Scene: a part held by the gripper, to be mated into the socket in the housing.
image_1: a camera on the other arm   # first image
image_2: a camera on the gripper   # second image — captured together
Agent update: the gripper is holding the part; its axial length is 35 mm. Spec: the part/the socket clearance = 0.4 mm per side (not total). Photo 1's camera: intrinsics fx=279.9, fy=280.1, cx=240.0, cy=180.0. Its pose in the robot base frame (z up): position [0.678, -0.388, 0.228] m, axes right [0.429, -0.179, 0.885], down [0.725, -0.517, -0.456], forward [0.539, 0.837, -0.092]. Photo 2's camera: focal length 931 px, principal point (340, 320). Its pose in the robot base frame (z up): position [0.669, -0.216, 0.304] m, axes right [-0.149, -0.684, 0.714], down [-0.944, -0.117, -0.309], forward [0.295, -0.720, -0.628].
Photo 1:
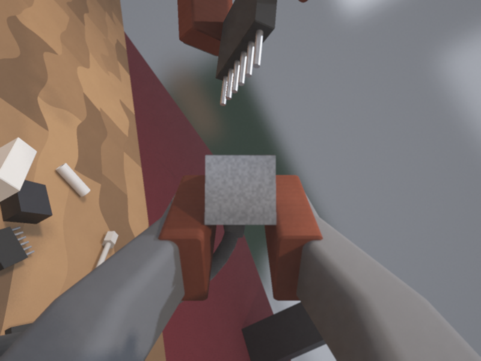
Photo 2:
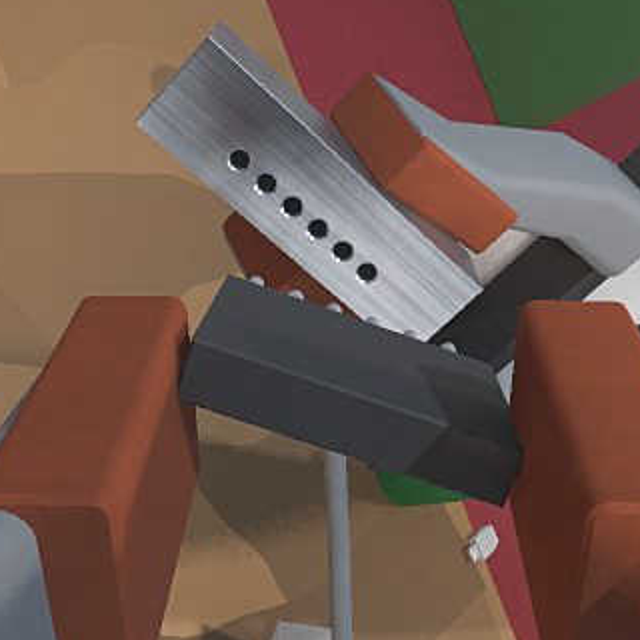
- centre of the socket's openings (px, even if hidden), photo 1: (234, 169)
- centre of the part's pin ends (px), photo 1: (237, 87)
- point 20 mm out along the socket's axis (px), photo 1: (234, 110)
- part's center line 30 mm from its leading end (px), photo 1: (246, 7)
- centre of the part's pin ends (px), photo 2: (352, 317)
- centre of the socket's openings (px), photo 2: (305, 218)
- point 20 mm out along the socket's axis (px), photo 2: (302, 271)
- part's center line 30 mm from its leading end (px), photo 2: (351, 404)
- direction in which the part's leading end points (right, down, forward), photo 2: [0.02, -0.28, 0.96]
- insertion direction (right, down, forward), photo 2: [-0.02, -0.43, 0.90]
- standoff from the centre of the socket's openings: 25 mm
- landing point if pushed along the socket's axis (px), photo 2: (347, 246)
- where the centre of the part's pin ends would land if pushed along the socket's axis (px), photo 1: (237, 166)
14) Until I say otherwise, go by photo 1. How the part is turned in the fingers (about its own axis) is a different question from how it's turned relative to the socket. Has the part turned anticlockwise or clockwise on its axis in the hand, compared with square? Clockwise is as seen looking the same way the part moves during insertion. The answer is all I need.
clockwise
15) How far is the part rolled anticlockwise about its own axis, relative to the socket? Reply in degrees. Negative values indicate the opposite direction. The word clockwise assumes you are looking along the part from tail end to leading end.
24
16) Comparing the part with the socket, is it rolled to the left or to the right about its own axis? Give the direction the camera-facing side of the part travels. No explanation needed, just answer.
right
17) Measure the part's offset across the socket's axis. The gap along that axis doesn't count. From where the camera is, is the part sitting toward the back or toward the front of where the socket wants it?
front
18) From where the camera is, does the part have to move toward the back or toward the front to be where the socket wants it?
back
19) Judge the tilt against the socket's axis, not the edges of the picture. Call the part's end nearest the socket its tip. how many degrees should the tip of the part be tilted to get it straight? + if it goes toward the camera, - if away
-8°
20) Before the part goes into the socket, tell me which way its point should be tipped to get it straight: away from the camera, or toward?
Away
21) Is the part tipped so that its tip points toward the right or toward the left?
Its tip points toward the left.
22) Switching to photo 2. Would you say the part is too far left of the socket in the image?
No
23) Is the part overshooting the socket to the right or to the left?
right
